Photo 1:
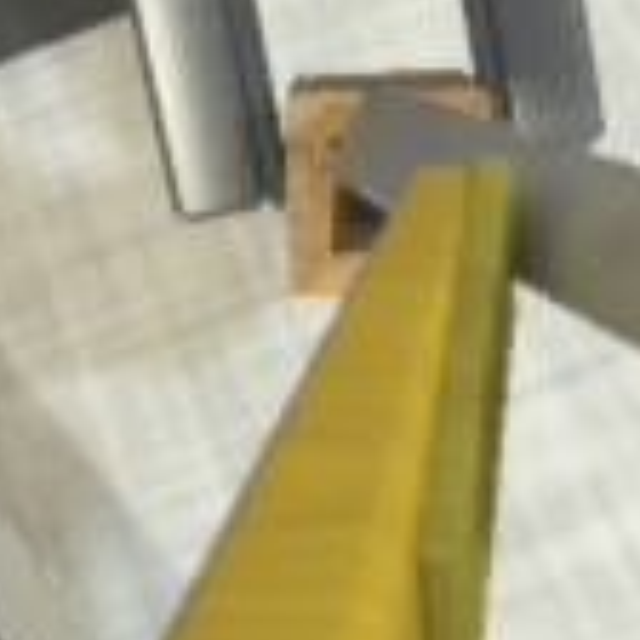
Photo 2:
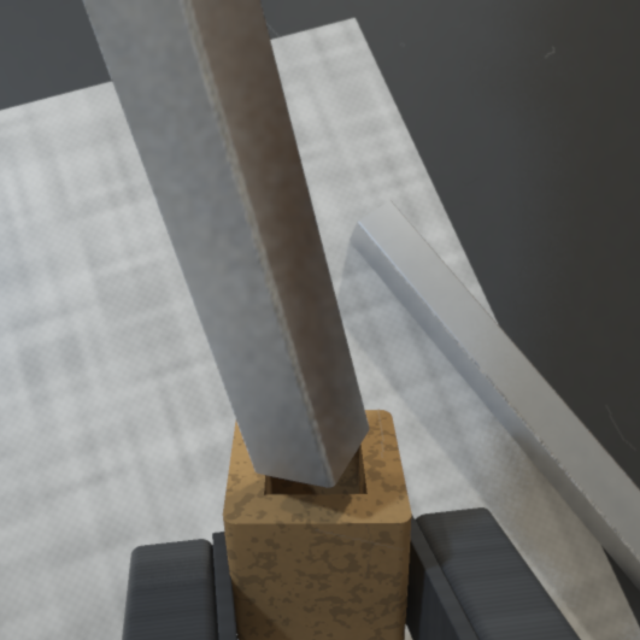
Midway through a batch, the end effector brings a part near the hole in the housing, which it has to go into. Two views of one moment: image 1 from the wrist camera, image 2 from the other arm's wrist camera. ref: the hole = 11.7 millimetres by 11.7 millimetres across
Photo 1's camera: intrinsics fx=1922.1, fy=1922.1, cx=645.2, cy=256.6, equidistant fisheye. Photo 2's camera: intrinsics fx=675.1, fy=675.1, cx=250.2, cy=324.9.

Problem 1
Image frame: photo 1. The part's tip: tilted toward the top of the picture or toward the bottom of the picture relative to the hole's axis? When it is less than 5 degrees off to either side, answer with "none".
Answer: none

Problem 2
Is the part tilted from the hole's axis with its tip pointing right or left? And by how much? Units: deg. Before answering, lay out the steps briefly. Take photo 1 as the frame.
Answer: Tip at (392,148)
50 mm back along its center line: (560,223)
If it were straight, that would be at (415,233)
The difference has a component of 146.5 px right
At about 14.03 px/mm, that's 146.5 / 14.03 = 10.4 mm
Its back end leans asin(10.4 / 50) = 12° that way, so its tip points left
Answer: 12 degrees left

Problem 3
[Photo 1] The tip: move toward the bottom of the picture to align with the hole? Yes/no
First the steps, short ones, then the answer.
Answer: Tip at (392,148), hole at (389,194)
Gap along the axis ≈ 6.1 mm
Pushed straight in, it lands at (390,141)
Its miss has a component of 52.7 px toward the top of the picture
Scale that way ≈ 9.98 px/mm
Offset = 52.7 / 9.98 = 5.3 mm
Answer: yes

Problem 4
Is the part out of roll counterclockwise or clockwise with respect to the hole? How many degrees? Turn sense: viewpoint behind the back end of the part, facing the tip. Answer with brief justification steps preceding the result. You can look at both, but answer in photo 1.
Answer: Across its tip, its midline runs from (369,195) to (415,102)
Matched to the hole, that would run from (393,200) to (391,97)
So it's rolled about 28° clockwise
Answer: 28 degrees clockwise

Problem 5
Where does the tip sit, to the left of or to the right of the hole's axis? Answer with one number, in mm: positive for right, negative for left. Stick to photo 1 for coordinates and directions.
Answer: +0.2

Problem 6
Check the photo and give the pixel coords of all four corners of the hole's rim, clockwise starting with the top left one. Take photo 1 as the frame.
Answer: (329,137), (447,134), (448,250), (332,253)

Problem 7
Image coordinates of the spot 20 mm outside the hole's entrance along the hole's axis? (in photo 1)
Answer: (396,226)

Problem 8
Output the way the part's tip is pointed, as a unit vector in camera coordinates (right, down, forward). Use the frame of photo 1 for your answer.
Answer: [-0.37, -0.16, 0.92]

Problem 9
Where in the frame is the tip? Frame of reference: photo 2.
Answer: (312,449)

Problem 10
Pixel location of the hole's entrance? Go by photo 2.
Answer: (314,460)

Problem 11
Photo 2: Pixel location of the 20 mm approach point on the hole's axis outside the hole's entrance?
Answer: (309,314)

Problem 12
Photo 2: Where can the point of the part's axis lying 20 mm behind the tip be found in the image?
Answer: (263,290)

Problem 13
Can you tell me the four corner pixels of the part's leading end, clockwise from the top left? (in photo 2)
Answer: (294,415), (371,426), (333,488), (252,472)

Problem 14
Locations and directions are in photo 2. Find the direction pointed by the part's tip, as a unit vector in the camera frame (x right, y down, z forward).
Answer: [0.28, 0.85, 0.45]

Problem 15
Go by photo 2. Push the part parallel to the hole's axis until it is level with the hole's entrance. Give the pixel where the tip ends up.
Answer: (313,491)
